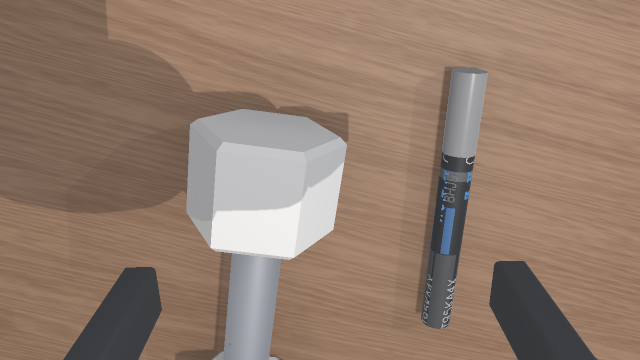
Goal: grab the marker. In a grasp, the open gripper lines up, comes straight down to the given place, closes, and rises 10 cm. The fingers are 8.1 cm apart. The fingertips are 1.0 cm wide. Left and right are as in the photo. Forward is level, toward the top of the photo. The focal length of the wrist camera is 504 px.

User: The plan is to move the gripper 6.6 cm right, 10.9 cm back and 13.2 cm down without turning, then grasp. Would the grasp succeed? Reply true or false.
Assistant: true

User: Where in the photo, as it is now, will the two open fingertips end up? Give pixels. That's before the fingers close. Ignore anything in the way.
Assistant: (366, 319) and (509, 317)

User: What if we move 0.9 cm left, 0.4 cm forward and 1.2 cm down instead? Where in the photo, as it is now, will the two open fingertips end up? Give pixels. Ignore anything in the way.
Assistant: (138, 250) and (445, 245)

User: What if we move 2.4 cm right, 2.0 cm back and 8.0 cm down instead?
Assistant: (281, 218) and (480, 215)
